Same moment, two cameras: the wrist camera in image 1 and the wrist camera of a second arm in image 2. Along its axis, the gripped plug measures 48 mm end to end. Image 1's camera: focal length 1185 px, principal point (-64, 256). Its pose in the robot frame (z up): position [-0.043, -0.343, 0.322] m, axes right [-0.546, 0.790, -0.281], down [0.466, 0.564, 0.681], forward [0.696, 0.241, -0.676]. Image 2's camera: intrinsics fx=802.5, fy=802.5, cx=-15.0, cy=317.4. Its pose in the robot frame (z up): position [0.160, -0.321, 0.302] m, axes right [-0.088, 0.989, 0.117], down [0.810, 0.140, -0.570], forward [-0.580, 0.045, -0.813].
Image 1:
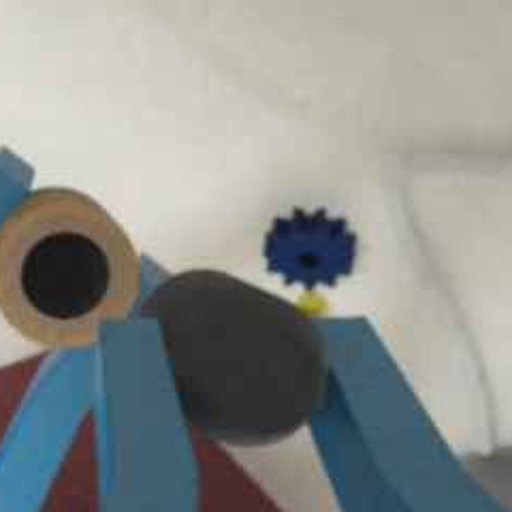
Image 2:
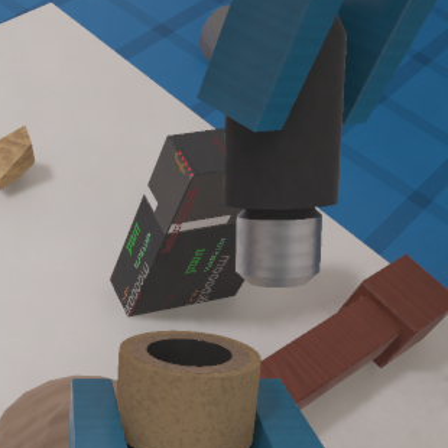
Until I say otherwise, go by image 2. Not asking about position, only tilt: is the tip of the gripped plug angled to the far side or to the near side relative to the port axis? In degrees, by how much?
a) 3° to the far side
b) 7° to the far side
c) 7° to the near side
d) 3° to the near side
d

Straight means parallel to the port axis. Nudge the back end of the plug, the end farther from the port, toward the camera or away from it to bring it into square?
Toward the camera

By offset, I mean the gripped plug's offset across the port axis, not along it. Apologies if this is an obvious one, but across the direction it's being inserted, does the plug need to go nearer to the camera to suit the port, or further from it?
nearer

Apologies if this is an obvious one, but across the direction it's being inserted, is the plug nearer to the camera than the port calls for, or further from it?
further

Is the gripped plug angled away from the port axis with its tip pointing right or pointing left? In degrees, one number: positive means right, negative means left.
4

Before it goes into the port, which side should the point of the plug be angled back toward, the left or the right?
It should be angled back toward the left.

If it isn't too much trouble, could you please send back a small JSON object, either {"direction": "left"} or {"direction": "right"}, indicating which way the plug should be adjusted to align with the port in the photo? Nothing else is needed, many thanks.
{"direction": "left"}

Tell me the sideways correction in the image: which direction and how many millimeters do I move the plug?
Left, 13.6 mm
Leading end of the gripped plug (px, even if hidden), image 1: (182, 320)
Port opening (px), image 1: (65, 275)
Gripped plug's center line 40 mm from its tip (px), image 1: (248, 368)
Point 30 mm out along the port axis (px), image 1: (86, 317)
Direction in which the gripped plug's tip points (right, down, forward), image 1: [0.01, -0.09, 1.00]
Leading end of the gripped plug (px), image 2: (276, 282)
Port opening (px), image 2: (188, 352)
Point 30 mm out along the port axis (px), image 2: (202, 179)
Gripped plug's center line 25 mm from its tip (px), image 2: (281, 138)
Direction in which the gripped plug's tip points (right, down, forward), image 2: [0.05, 0.97, 0.23]
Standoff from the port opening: 10.9 mm
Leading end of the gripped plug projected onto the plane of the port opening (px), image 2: (270, 340)
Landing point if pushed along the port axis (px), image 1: (169, 304)
